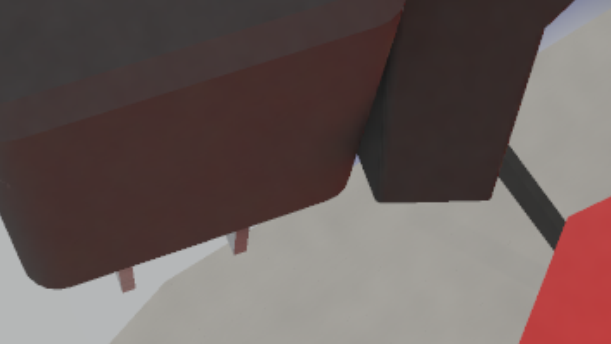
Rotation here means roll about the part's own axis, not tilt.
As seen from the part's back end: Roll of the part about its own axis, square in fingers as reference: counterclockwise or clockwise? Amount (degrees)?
counterclockwise, 18 degrees
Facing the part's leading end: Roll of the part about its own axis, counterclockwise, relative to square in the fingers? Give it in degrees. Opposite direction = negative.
-18
